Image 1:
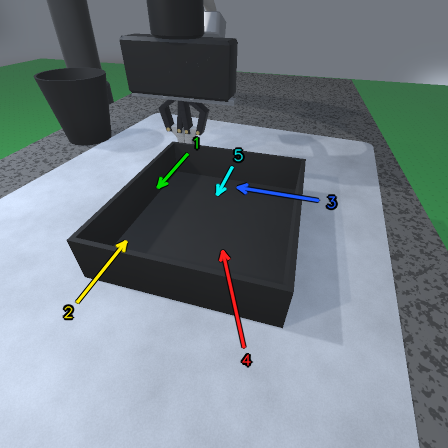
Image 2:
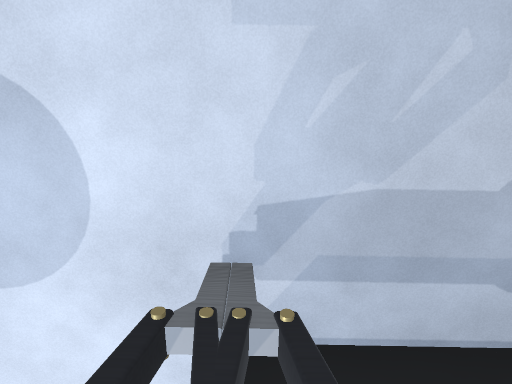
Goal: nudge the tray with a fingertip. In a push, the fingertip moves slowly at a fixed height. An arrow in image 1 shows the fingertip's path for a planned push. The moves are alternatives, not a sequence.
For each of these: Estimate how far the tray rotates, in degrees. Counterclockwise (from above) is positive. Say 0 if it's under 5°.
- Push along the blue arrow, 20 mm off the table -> 22
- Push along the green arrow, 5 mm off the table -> 15
